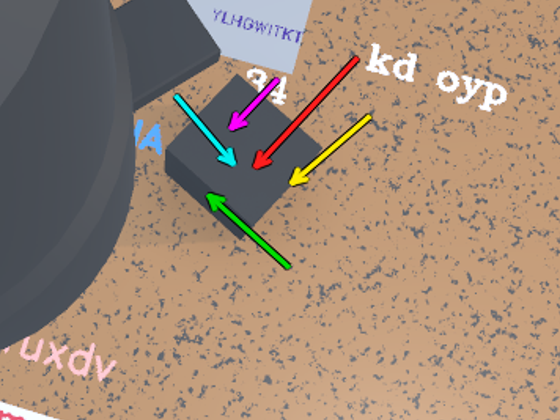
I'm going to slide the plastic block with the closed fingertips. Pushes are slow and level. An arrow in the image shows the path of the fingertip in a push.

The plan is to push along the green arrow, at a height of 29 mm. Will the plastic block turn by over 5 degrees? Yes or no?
Yes
